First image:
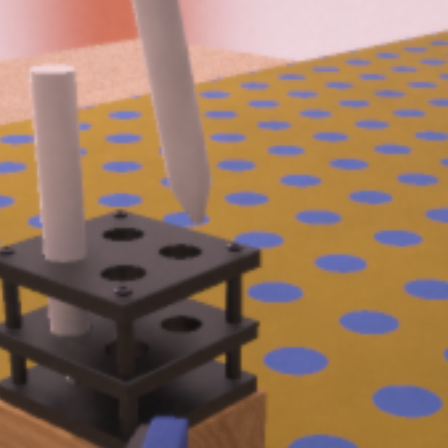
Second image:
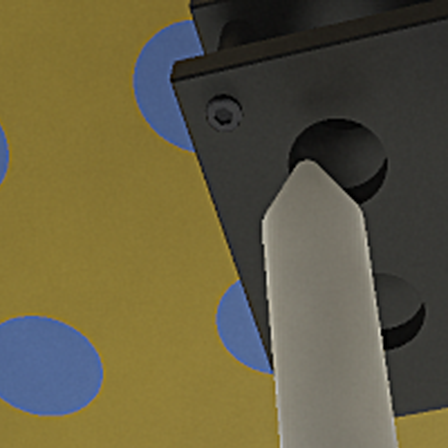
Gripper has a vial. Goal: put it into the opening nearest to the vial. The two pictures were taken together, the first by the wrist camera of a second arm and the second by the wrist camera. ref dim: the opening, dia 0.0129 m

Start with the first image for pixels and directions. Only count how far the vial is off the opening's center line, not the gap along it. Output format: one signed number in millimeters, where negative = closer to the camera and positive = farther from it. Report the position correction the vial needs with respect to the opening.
1
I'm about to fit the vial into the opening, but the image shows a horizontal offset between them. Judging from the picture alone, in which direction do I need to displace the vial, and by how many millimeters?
Left, 5 mm.
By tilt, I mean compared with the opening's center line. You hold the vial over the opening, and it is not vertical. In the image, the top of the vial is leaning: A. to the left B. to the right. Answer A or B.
A
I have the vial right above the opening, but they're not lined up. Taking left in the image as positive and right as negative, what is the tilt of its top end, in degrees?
11°
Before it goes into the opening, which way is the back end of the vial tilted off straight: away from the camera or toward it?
The back end is tilted 4° away from the camera.
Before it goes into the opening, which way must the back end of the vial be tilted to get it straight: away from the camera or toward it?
The back end must be tilted 4° toward the camera.
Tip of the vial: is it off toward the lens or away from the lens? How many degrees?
Toward the lens, 4°
